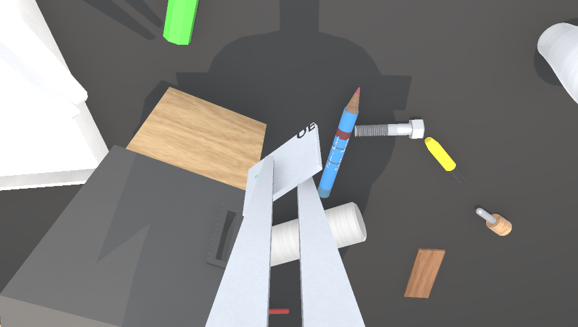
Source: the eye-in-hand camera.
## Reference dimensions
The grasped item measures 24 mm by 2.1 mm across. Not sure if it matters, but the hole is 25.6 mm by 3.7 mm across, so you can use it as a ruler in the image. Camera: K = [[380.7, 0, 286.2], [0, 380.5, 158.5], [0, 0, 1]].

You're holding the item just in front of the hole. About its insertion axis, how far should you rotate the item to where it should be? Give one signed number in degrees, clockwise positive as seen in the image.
+3°

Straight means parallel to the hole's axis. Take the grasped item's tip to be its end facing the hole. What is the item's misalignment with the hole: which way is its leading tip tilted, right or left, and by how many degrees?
Left, 25 degrees

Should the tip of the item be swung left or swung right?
It should be swung right.
